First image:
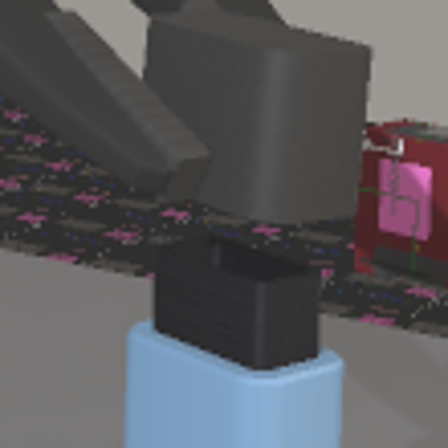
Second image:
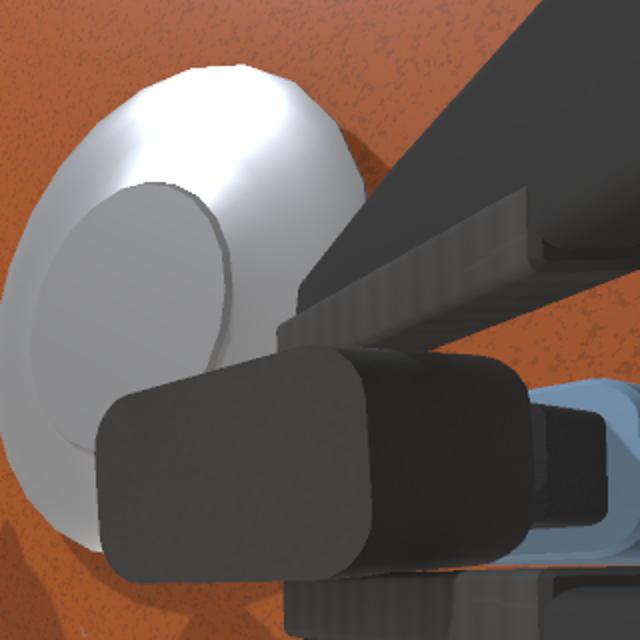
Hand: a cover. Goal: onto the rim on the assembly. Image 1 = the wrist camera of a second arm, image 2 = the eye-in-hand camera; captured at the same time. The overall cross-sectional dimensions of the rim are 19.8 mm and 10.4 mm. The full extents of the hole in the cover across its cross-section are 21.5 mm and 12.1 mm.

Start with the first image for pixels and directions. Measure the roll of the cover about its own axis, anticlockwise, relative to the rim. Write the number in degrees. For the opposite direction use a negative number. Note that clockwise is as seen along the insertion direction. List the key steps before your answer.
Across its leading end, its midline runs from (188,200) to (293,189)
Matched to the rim, that would run from (188,200) to (293,189)
So it's rolled about 0°
So: 0
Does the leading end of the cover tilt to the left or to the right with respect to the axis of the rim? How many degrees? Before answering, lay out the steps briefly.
Leading end at (242,194)
10 mm back along its center line: (250,110)
If it were straight, that would be at (245,110)
The difference has a component of 5.6 px to the right
At about 8.46 px/mm, that's 5.6 / 8.46 = 0.7 mm
Its back end leans asin(0.7 / 10) = 4° that way, so its leading end points to the left
So: 4° left
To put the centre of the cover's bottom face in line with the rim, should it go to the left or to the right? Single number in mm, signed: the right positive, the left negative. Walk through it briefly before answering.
Leading end at (242,194), rim at (236,258)
Gap along the axis ≈ 7.6 mm
Pushed straight on, it lands at (239,258)
Its miss has a component of 3.2 px to the right
Scale that way ≈ 8.46 px/mm
Offset = 3.2 / 8.46 = 0.4 mm
So: -0.4
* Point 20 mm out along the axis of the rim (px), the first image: (242,89)
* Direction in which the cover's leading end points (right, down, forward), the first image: [-0.10, 0.99, 0.00]
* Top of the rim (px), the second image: (422,475)
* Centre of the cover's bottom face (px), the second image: (367,474)
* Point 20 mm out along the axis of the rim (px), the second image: (279,464)
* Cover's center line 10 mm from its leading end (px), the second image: (290,476)
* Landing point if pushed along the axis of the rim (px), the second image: (418,477)
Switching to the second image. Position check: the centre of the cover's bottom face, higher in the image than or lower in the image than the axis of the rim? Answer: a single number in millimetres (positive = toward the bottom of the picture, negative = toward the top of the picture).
0.3
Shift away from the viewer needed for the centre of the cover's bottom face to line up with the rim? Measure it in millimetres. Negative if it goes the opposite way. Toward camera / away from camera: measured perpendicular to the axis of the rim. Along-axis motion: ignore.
-0.3
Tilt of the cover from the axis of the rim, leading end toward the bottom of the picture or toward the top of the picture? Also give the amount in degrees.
3° up
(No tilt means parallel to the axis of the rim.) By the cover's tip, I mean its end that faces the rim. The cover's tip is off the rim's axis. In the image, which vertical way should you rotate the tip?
Down
